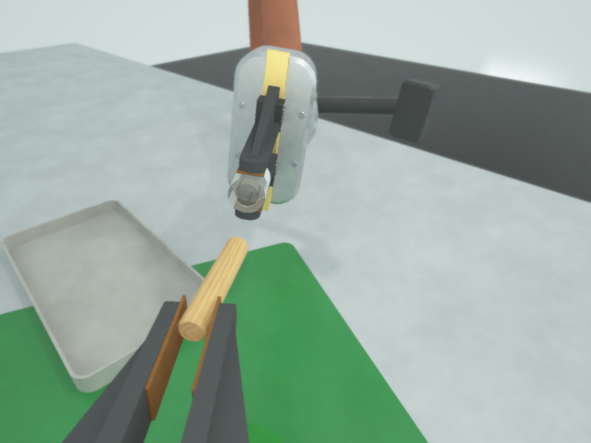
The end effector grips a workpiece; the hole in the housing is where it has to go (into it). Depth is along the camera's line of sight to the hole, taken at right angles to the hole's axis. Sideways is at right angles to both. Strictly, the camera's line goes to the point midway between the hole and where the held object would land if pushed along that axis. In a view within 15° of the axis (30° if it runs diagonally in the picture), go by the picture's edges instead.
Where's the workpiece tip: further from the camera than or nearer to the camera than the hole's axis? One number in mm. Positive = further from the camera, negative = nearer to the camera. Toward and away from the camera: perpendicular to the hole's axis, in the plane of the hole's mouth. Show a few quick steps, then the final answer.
Leading end at (238, 245), hole at (246, 196)
Gap along the axis ≈ 21.7 mm
Pushed straight in, it lands at (245, 221)
Its miss has a component of 24.6 px further from the camera
Scale that way ≈ 1.91 px/mm
Offset = 24.6 / 1.91 = 12.9 mm
Answer: +12.9
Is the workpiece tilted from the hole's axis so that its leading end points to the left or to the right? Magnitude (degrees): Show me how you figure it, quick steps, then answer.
Leading end at (238, 245)
50 mm back along its center line: (193, 326)
If it were straight, that would be at (211, 327)
The difference has a component of 16.8 px to the left
At about 3.22 px/mm, that's 16.8 / 3.22 = 5.2 mm
Its tail end leans asin(5.2 / 50) = 6° that way, so its leading end points to the right
Answer: 6 degrees right
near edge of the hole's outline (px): (250, 186)
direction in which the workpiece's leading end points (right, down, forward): [0.14, -0.47, 0.87]
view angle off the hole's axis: 26 degrees
